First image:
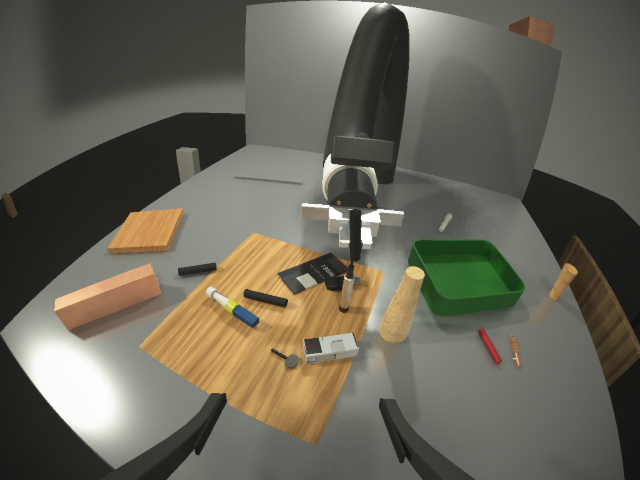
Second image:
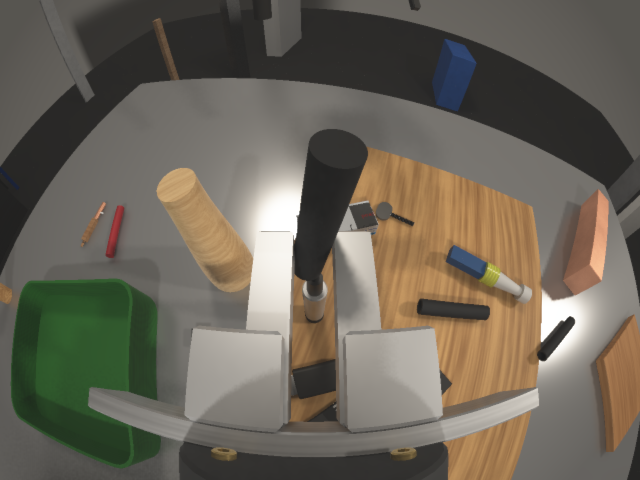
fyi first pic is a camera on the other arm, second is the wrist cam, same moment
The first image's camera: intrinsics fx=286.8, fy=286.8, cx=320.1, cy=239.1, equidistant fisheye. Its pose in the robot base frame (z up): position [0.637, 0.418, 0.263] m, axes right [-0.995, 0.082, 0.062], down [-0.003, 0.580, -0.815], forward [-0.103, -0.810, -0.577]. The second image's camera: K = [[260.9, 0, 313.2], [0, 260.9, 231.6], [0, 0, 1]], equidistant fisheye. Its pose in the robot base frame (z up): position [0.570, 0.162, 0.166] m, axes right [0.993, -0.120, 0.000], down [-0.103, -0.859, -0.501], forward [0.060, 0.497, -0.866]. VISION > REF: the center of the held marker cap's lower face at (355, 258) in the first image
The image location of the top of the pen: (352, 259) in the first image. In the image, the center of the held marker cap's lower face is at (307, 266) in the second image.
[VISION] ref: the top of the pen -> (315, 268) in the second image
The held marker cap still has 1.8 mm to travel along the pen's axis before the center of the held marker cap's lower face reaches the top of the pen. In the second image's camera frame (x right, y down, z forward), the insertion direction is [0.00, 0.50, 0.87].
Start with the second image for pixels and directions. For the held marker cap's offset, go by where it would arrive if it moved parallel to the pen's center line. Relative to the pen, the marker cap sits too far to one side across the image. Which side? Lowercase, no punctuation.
left
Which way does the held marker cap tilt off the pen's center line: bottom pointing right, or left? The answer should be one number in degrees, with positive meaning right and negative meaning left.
-7
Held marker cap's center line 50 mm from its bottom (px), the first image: (355, 215)
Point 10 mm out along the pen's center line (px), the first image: (353, 251)
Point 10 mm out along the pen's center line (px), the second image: (315, 257)
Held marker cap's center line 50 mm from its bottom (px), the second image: (334, 163)
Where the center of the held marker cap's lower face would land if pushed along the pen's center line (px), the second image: (307, 268)
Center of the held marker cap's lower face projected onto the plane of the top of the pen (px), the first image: (355, 259)
